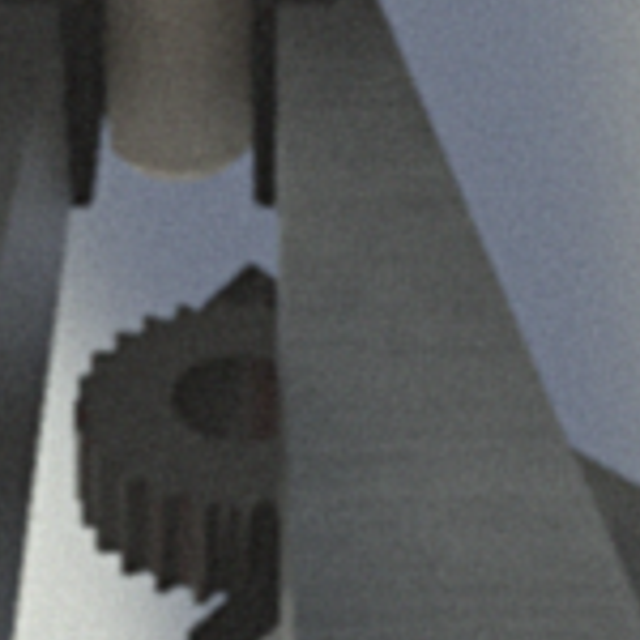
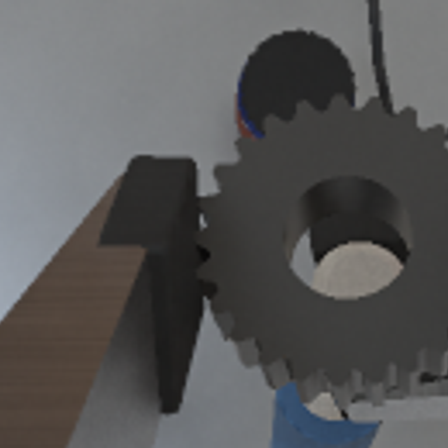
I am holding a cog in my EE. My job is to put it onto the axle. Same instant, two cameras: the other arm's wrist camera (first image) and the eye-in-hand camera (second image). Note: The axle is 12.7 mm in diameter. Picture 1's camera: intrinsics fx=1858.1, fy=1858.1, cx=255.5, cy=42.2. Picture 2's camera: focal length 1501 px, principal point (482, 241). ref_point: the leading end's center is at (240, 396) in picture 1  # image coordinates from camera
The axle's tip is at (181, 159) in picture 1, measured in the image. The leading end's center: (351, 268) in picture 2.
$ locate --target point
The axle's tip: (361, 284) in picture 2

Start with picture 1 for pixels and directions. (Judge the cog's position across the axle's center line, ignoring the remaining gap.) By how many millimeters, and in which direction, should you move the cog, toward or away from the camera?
3.8 mm toward the camera
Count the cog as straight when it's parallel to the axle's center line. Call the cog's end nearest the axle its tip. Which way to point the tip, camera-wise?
Away from the camera.
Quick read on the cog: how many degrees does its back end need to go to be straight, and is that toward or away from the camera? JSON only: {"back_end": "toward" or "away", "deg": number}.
{"back_end": "toward", "deg": 6}
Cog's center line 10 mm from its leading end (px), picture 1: (238, 477)
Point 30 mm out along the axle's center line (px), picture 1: (186, 446)
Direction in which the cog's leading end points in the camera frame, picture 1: [0.03, -0.88, -0.47]
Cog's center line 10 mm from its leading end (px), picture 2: (348, 240)
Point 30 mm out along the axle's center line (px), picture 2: (381, 212)
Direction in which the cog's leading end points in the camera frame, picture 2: [-0.05, 0.30, 0.95]
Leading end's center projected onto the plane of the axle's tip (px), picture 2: (337, 326)
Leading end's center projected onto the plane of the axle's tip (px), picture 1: (240, 140)
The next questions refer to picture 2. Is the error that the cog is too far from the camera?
No
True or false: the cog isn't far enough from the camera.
True
